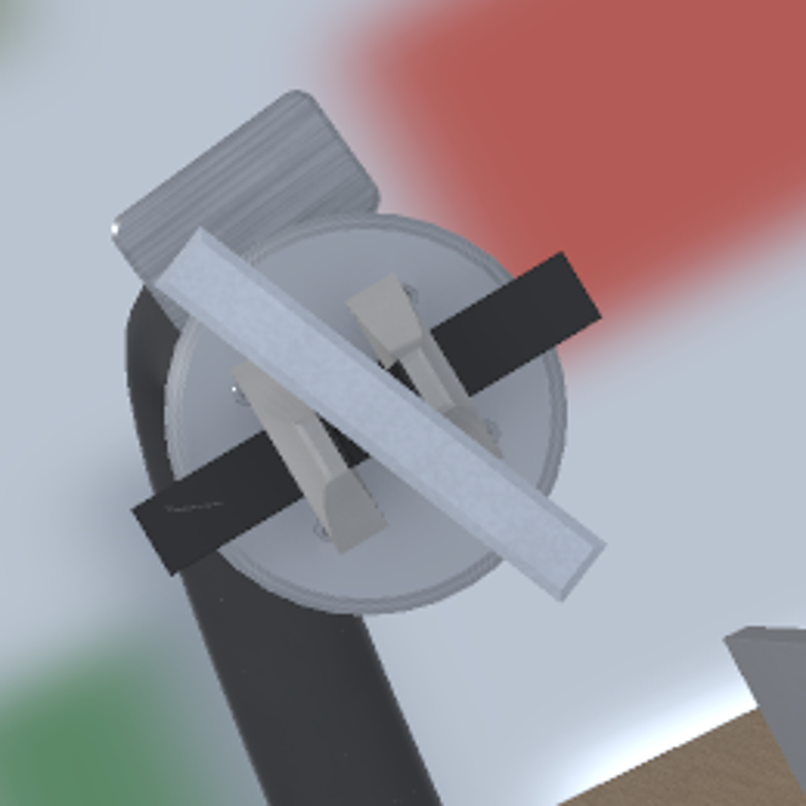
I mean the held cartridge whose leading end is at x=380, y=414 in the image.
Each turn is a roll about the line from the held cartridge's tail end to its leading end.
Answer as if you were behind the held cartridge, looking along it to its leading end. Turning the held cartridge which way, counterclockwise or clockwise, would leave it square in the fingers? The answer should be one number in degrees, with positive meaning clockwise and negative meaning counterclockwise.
-21
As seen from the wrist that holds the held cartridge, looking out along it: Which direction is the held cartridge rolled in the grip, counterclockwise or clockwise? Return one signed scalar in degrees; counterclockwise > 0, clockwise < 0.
-21
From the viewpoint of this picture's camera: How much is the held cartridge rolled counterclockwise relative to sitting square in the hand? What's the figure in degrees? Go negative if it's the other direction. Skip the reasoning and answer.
21
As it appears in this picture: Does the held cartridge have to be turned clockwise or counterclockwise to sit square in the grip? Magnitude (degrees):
21° clockwise
